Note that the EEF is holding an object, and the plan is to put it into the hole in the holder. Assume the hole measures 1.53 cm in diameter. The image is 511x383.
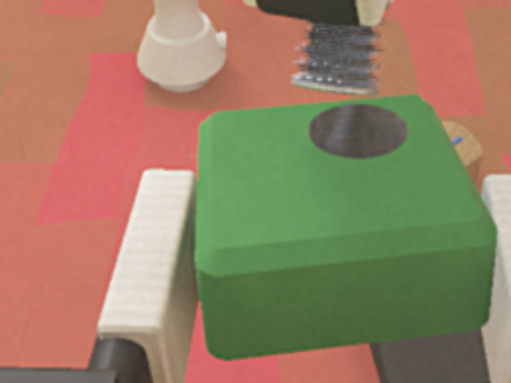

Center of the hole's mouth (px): (357, 129)
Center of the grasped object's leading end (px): (334, 89)
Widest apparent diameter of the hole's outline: 100 px
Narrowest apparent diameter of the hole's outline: 55 px
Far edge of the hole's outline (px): (357, 103)
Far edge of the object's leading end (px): (333, 86)
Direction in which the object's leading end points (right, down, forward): [-0.12, 0.99, -0.02]
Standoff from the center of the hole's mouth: 6.4 mm
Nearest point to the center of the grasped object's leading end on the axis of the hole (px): (357, 93)
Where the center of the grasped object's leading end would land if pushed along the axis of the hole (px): (335, 125)
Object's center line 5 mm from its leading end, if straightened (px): (334, 60)

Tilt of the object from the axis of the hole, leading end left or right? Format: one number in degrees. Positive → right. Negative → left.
-7

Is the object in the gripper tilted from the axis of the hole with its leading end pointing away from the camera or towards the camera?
Towards

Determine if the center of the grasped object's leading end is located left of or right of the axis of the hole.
Left

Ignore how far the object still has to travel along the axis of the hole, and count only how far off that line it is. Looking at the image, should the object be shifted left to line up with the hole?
No
